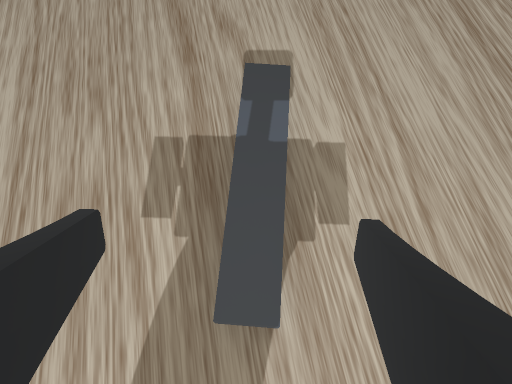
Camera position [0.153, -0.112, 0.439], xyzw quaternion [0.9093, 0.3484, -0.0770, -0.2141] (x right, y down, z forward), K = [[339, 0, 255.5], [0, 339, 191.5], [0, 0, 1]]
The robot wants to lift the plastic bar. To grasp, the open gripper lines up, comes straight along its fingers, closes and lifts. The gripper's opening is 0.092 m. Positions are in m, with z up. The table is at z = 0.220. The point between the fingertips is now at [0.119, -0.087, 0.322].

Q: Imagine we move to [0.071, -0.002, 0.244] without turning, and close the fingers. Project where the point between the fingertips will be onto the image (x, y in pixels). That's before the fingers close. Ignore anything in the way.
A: [272, 139]

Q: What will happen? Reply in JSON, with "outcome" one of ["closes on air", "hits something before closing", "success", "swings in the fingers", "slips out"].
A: {"outcome": "closes on air"}

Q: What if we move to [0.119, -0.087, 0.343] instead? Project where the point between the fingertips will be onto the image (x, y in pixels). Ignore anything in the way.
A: [225, 210]

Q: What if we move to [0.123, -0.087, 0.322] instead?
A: [237, 240]
